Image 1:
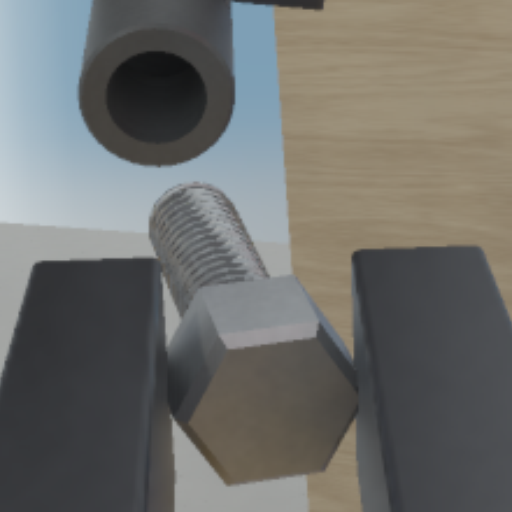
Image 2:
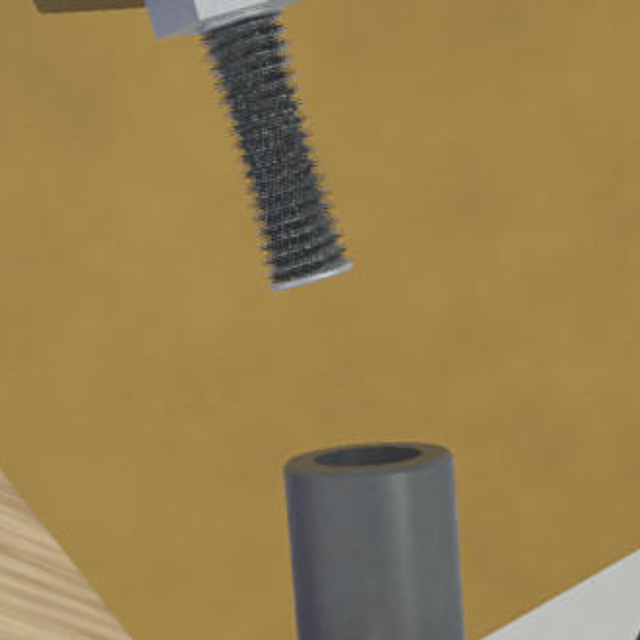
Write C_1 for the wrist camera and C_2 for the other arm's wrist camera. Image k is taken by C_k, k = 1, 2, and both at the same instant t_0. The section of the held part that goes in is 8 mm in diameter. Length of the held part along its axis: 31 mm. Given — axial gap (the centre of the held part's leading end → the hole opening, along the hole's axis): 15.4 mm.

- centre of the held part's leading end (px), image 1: (191, 221)
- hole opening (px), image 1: (156, 97)
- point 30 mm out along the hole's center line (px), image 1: (146, 251)
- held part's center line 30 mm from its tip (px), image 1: (271, 403)
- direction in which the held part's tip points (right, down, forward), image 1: [-0.14, -0.32, 0.94]
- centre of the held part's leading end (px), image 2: (311, 278)
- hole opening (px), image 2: (367, 456)
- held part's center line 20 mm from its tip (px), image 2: (247, 52)
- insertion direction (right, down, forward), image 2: [0.08, 0.98, 0.17]
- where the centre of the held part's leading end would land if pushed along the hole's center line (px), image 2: (324, 450)
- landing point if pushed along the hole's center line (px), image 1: (192, 145)

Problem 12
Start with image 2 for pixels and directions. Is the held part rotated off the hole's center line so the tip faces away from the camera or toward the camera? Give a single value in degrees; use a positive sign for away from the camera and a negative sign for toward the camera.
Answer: 3

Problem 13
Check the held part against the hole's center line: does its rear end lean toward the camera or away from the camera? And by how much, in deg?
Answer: toward, 3°

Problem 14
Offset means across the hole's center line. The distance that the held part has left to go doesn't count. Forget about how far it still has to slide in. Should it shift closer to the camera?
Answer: Yes

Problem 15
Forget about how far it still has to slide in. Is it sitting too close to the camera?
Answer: No

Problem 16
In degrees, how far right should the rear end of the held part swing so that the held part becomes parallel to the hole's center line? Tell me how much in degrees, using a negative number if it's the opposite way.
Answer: 11

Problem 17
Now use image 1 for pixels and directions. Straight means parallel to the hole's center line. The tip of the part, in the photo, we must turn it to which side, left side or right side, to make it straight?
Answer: right
